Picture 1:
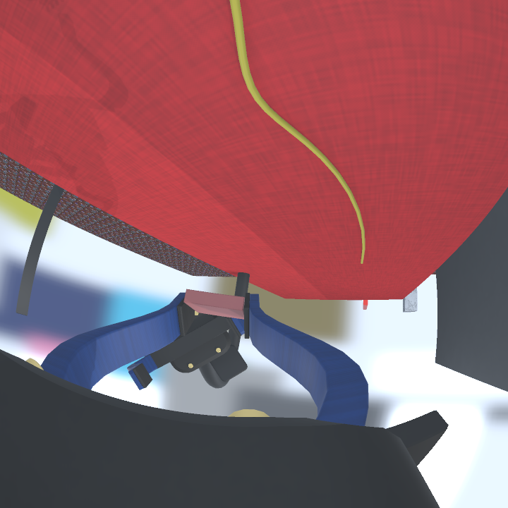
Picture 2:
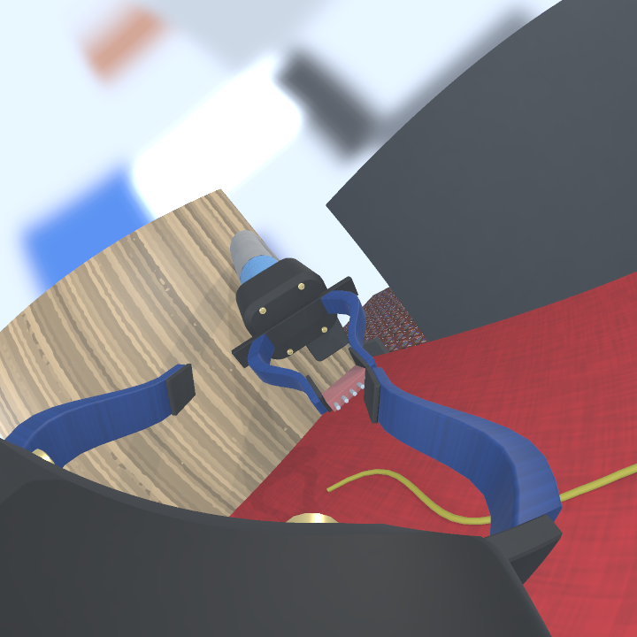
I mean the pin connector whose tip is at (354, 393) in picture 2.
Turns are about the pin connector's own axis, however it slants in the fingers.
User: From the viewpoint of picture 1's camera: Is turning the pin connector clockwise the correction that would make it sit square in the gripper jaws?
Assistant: no

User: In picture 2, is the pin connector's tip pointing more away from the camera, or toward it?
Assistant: toward

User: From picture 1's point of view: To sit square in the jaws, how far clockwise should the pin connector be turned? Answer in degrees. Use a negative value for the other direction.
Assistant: -7

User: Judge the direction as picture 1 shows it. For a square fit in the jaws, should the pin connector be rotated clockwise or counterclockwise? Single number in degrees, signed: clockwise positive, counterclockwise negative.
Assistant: -7

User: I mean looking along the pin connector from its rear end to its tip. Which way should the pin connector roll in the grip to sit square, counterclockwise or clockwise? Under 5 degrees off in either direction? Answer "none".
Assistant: counterclockwise
